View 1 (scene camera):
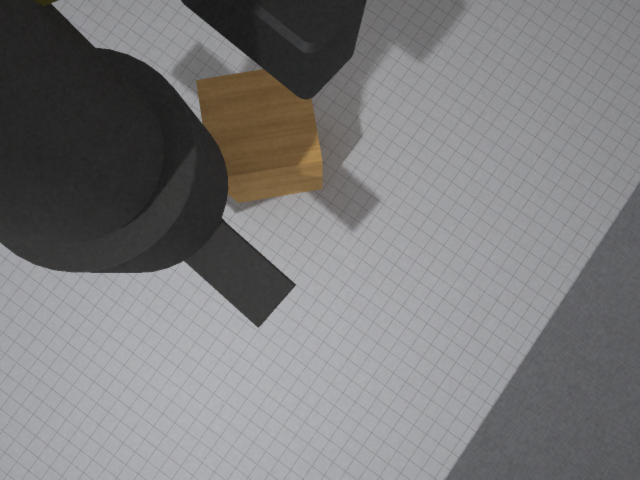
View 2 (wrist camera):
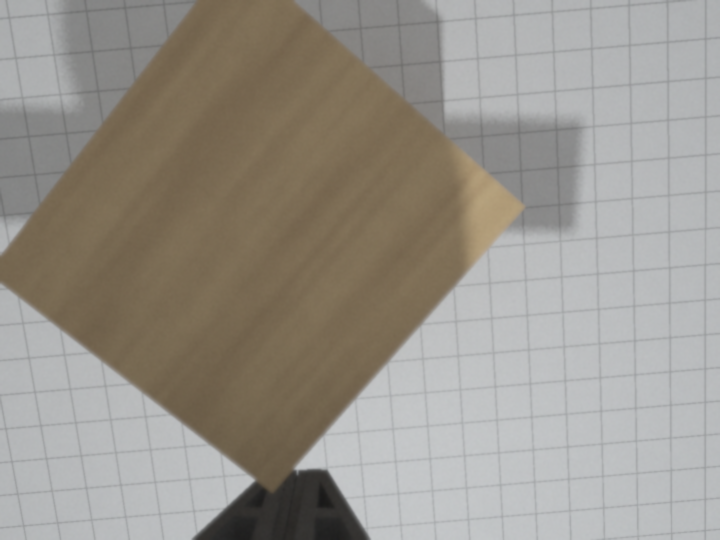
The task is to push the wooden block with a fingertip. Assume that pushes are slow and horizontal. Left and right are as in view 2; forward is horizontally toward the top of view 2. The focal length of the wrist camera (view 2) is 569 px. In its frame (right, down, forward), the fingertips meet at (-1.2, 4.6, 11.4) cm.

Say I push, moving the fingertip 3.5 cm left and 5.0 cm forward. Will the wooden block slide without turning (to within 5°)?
No

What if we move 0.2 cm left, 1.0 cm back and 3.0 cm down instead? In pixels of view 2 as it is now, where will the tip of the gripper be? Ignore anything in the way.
(303, 469)

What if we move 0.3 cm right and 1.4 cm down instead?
(318, 464)
